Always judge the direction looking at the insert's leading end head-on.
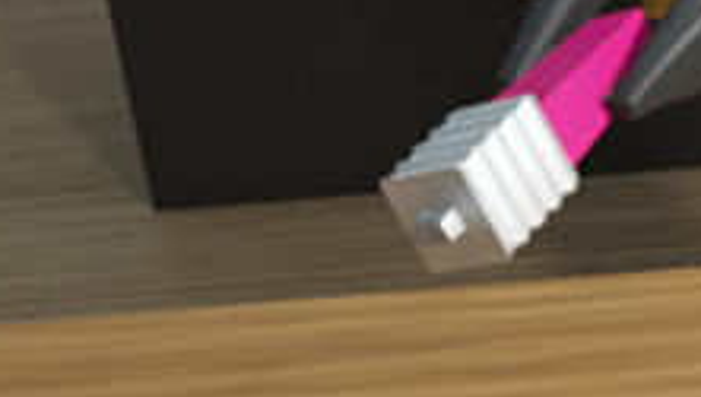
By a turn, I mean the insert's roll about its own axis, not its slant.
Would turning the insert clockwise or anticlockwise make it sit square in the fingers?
Clockwise
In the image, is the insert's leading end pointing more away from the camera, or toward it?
Toward
